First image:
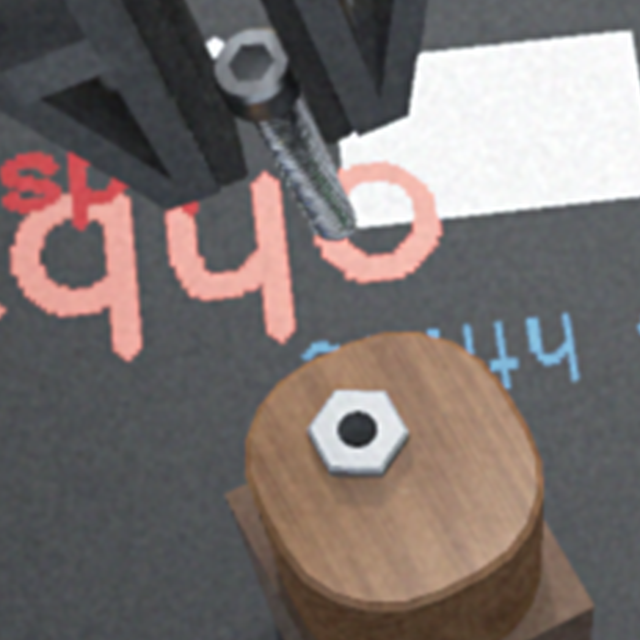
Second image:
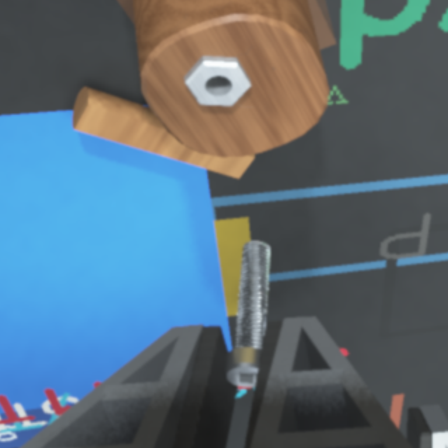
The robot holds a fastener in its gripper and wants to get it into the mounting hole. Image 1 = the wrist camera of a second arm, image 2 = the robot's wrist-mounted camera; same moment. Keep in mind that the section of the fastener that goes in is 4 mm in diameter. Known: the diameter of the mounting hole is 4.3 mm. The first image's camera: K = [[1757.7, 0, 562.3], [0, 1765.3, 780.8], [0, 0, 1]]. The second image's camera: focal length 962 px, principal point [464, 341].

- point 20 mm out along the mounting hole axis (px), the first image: [336, 328]
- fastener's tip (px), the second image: [256, 248]
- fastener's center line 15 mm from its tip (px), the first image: [279, 115]
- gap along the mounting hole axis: 35 mm
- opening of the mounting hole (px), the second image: [218, 86]
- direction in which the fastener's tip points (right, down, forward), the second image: [-0.06, -0.85, 0.53]
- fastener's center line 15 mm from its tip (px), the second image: [250, 336]
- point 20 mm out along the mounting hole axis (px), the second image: [233, 178]
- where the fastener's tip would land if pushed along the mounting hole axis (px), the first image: [372, 417]
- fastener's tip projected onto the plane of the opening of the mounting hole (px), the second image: [228, 80]
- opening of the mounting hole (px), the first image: [357, 429]

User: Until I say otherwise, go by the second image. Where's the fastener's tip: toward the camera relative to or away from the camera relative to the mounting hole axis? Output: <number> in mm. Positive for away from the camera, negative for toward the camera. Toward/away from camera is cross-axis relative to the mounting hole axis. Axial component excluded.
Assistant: -1

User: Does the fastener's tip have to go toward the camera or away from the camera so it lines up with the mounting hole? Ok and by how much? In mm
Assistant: 1 mm away

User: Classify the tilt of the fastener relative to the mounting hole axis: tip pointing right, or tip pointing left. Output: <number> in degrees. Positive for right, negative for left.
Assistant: +11
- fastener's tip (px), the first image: [336, 223]
